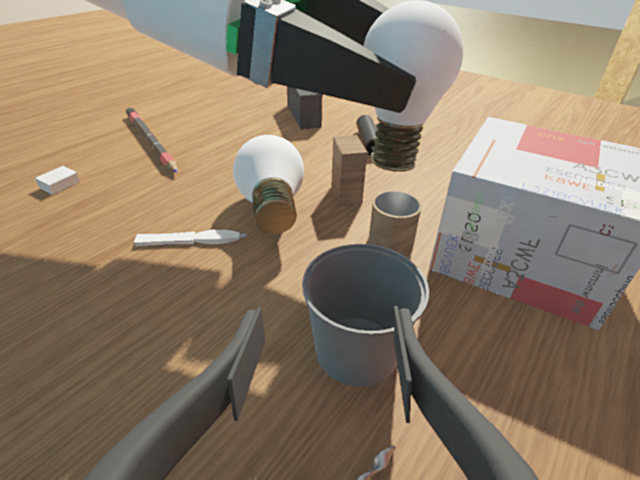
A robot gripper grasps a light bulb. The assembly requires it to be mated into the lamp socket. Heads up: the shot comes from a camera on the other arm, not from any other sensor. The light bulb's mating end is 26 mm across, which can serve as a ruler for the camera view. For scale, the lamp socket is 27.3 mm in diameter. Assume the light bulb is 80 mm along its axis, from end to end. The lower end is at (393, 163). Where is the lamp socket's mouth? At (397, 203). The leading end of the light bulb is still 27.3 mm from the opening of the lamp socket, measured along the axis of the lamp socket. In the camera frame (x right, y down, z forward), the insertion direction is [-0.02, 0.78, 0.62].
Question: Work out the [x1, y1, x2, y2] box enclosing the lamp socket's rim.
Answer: [374, 191, 419, 216]

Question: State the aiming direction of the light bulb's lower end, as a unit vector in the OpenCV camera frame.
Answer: [-0.07, 0.84, 0.54]

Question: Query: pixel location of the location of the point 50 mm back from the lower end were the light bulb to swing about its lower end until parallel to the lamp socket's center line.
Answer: (405, 72)

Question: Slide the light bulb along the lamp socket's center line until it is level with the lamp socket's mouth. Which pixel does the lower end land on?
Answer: (387, 203)

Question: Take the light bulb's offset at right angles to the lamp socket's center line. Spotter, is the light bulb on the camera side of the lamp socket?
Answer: Yes

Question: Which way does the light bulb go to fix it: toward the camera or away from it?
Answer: Away from the camera, 2 mm.

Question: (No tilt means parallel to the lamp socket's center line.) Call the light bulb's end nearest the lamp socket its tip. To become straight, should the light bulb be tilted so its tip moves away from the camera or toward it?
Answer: It should be tilted so its tip moves away from the camera.

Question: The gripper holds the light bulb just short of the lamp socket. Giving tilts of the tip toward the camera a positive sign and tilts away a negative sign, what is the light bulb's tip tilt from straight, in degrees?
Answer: +7°

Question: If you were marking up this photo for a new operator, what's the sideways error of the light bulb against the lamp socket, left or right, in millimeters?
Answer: Left, 6 mm

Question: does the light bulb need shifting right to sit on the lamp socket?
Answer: yes

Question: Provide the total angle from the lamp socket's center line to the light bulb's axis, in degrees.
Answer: 7°
